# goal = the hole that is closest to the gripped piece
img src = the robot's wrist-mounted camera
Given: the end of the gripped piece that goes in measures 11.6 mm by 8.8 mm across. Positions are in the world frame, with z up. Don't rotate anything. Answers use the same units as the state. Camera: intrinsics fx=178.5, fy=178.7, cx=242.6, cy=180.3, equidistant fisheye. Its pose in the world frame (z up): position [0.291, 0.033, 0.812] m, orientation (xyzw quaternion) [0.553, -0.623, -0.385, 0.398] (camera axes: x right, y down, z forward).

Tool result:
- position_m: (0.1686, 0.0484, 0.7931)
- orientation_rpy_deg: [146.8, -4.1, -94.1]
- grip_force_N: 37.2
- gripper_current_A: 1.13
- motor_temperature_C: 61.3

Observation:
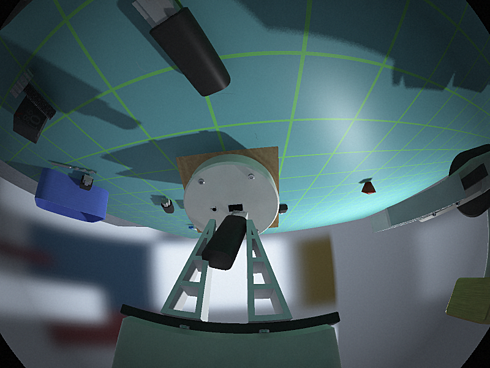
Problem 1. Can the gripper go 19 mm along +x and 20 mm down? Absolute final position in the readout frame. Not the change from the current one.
(0.1876, 0.0484, 0.7731)
